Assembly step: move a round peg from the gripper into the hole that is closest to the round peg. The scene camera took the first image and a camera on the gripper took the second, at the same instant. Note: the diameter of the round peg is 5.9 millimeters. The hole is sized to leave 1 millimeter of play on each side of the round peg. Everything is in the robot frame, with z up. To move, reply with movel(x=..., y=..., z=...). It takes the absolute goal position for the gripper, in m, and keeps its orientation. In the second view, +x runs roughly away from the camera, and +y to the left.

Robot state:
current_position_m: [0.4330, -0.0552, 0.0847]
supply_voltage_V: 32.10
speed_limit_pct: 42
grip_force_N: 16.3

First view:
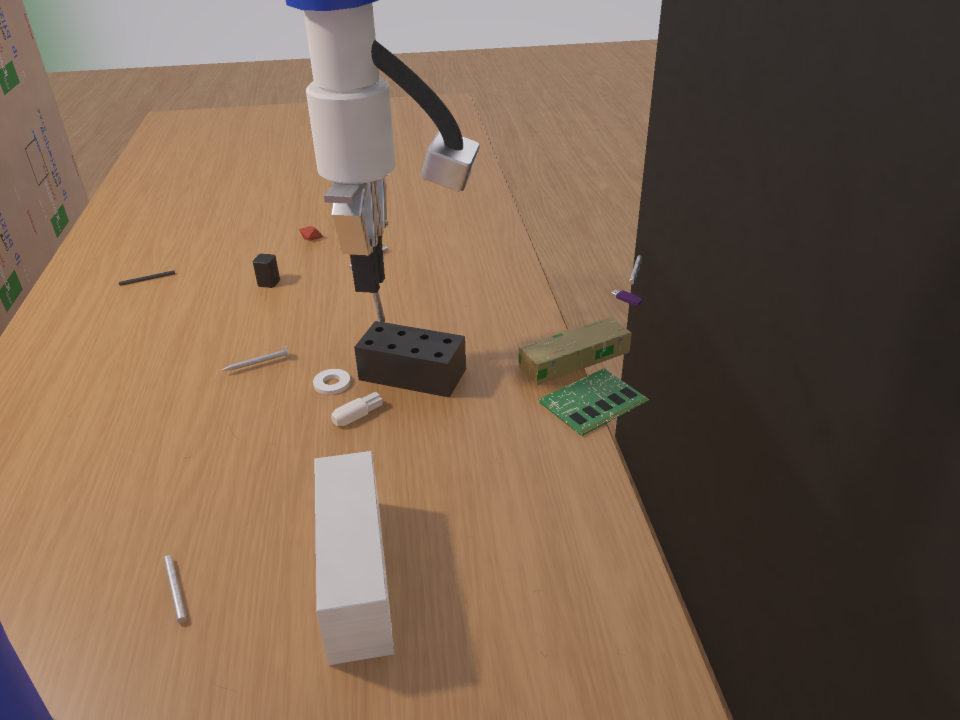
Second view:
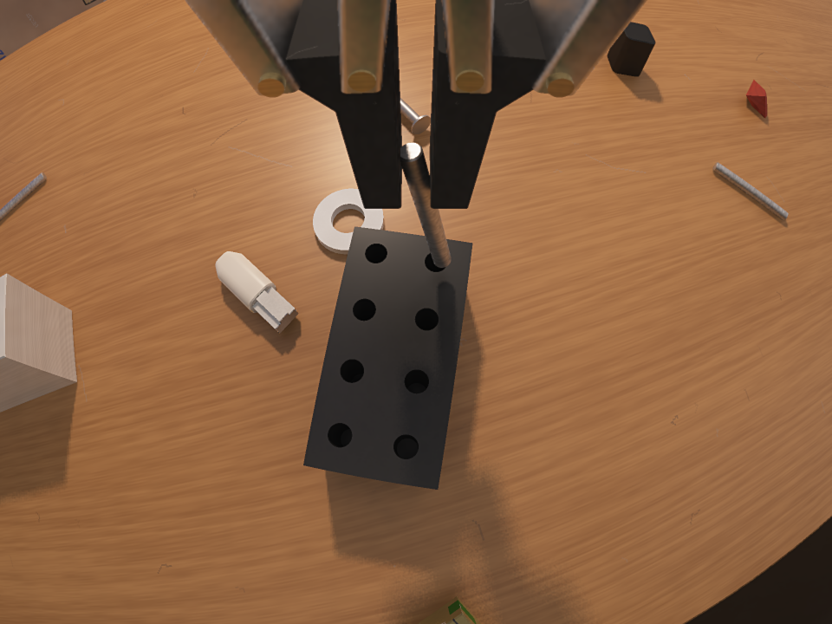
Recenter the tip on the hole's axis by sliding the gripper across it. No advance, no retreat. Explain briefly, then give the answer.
Now at [0.4330, -0.0552, 0.0847]
Move by [0.0026, 0.0023, 0.0000]
x: 0.4330 + 0.0026 = 0.4356
y: -0.0552 + 0.0023 = -0.0529
z: 0.0847 + 0.0000 = 0.0847
So: movel(x=0.4356, y=-0.0529, z=0.0847)
